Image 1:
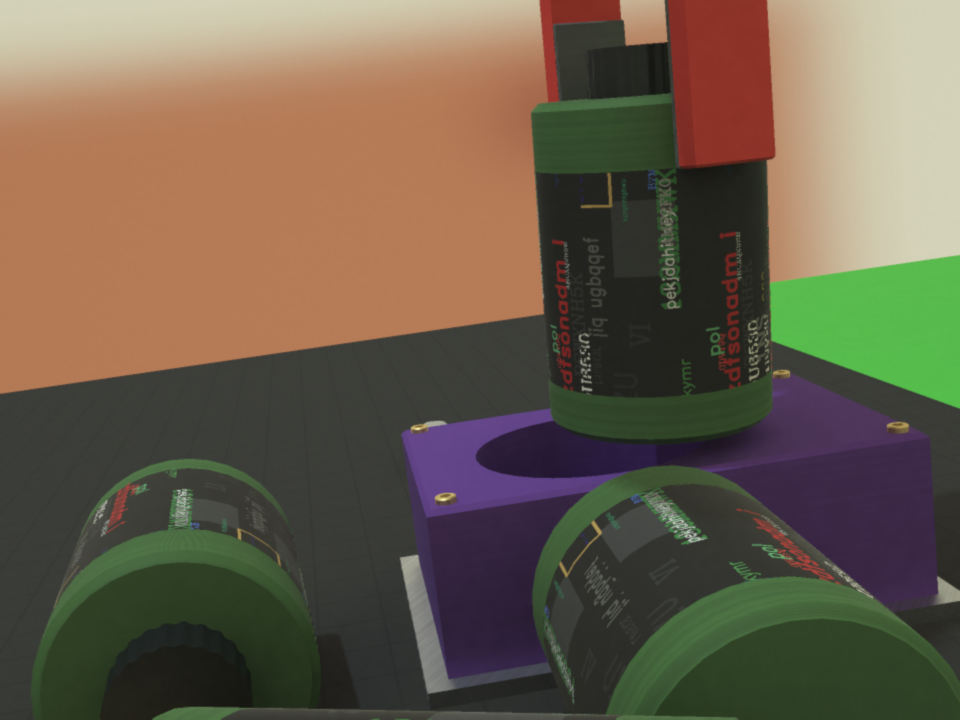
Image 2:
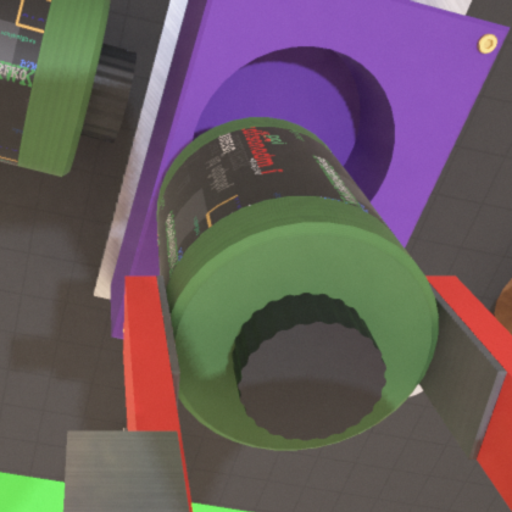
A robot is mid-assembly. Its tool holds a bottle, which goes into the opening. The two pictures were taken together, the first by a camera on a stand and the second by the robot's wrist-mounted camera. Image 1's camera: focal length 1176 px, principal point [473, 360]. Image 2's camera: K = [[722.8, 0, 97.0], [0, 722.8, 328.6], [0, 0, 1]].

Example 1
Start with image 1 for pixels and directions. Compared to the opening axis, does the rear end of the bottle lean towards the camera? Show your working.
If it were straight, the bottle would be seen about 76° from end-on
It's seen about 74° from end-on
Its rear end leans 76 - 74 = 2° towards the camera, so its leading end points away from the camera
Answer: Yes

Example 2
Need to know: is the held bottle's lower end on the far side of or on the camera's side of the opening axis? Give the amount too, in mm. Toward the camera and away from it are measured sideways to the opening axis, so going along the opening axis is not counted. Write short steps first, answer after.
Image 1: leading end at [660, 414], opening at [590, 443]
Image 2: leading end at [249, 208], opening at [291, 153]
Let g be the gap along the axis, d the offset away from image 1's camera, and s the offset to the right in image 1
s ≈ 19.5 mm
In image 1 it looks 5.6 mm out along the axis: 0.97 g + 0.26 d - 0.01 s = 5.6
In image 2 it looks 4.4 mm out along the axis: 0.36 g + 0.88 d + 0.31 s = 4.4
Solving: g = 7.3 mm, d = -4.8 mm
Answer: 4.8 mm to the camera's side

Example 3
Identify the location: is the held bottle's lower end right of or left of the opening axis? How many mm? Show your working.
Leading end at [660, 414], opening at [590, 443]
Gap along the axis ≈ 7.3 mm
Pushed straight in, it lands at [662, 440]
Its miss has a component of 72.5 px right
Scale that way ≈ 3.72 px/mm
Offset = 72.5 / 3.72 = 19.5 mm
Answer: 19.5 mm right

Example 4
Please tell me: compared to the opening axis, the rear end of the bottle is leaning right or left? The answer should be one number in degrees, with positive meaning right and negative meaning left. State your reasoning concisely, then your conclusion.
Leading end at [660, 414]
50 mm back along its center line: [651, 227]
If it were straight, that would be at [642, 228]
The difference has a component of 9.4 px right
At about 3.91 px/mm, that's 9.4 / 3.91 = 2.4 mm
Its rear end leans asin(2.4 / 50) = 3° that way, so its leading end points left
Answer: 3
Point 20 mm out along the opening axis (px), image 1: [582, 371]
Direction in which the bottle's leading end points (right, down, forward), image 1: [0.08, 0.97, 0.22]
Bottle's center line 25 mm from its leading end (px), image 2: [261, 241]
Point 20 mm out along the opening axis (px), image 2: [308, 173]
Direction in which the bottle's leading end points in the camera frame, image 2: [0.05, -0.51, 0.86]
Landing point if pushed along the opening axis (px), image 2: [245, 200]

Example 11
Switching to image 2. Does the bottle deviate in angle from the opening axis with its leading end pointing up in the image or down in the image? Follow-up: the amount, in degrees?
2 degrees up

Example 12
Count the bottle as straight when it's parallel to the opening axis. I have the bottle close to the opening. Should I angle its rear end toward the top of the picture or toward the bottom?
Top
